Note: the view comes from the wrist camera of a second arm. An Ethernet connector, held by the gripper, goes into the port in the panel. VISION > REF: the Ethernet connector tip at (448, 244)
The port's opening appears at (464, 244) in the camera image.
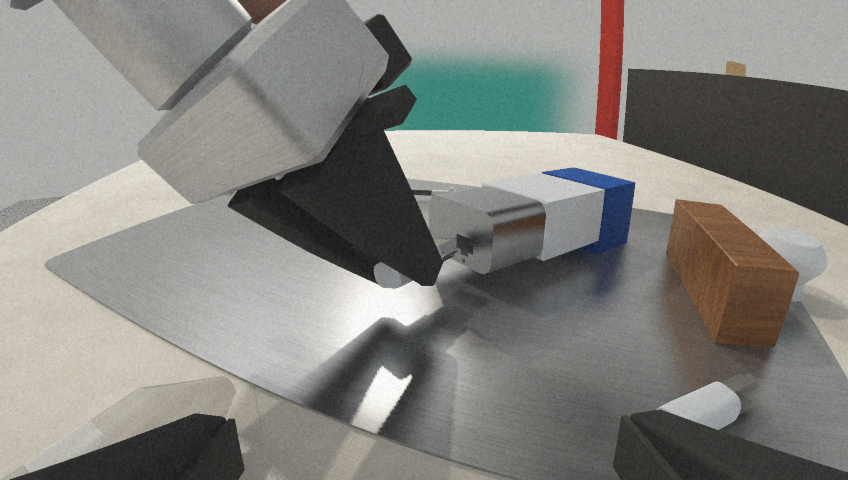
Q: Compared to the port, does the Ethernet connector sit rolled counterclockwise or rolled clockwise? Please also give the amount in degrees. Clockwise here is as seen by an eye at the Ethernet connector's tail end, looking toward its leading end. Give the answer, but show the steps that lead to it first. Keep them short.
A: Across its leading end, its midline runs from (446, 235) to (450, 253)
Matched to the port, that would run from (448, 235) to (448, 253)
So it's rolled about 17° counterclockwise
=> 17 deg counterclockwise
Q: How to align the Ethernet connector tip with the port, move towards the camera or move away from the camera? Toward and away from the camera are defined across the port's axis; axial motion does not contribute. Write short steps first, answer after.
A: Leading end at (448, 244), port at (464, 244)
Gap along the axis ≈ 7.3 mm
Pushed straight in, it lands at (460, 241)
Its miss has a component of 3.5 px away from the camera
Scale that way ≈ 1.3 px/mm
Offset = 3.5 / 1.3 = 2.7 mm
=> towards
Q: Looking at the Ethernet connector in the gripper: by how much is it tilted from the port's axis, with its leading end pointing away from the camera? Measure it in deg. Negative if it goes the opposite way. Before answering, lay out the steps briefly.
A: If it were straight, the Ethernet connector would be seen about 53° from end-on
It's seen about 39° from end-on
Its tail end leans 53 - 39 = 14° towards the camera, so its leading end points away from the camera
=> 14
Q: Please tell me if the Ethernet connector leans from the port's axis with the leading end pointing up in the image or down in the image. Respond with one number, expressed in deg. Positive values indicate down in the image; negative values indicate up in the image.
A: -8
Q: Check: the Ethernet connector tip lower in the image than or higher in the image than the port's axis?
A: higher
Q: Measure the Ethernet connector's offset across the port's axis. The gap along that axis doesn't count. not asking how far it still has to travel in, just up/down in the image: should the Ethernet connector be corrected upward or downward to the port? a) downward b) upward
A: a
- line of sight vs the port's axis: 51 deg
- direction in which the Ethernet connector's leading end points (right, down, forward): [0.59, -0.28, 0.75]
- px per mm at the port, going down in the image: 2.1
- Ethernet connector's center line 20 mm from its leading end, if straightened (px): (413, 253)
